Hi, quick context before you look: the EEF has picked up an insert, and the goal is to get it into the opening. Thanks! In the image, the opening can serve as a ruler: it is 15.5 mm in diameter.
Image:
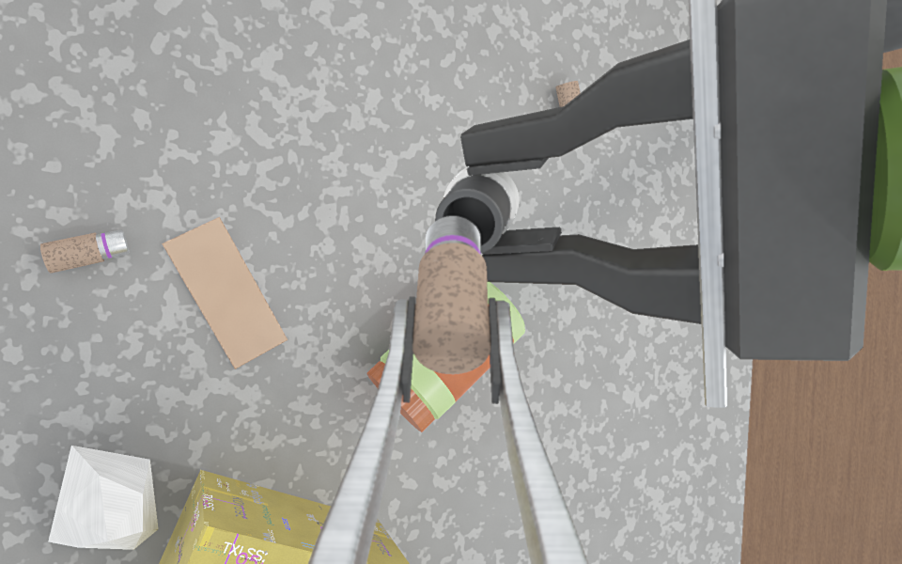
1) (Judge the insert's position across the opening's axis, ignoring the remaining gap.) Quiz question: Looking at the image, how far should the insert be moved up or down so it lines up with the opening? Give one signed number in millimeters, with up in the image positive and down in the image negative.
+1.5 mm
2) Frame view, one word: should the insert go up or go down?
up
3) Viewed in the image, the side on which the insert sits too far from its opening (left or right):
Left
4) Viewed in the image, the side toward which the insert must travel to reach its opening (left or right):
Right
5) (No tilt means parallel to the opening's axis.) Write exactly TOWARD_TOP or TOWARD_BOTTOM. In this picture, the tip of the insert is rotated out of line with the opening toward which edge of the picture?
TOWARD_TOP
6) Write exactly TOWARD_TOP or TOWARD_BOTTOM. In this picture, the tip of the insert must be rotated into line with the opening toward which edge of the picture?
TOWARD_BOTTOM
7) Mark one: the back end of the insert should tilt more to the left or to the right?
left
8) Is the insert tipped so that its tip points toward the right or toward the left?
Its tip points toward the left.
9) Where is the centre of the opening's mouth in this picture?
[468, 223]
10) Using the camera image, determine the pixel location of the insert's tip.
[452, 237]
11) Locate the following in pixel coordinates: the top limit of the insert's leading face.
[452, 216]
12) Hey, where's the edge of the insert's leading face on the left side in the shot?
[427, 238]
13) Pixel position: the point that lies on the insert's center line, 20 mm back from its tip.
[452, 284]
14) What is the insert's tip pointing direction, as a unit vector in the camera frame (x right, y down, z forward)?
[0.01, -0.65, 0.76]
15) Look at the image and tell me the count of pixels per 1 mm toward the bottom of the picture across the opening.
3.3
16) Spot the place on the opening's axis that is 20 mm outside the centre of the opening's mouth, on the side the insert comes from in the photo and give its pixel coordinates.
[452, 248]
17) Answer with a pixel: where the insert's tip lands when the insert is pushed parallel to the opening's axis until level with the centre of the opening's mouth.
[459, 227]
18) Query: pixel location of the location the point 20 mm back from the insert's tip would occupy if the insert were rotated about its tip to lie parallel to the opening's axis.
[434, 265]
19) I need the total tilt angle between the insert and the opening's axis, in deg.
20.1
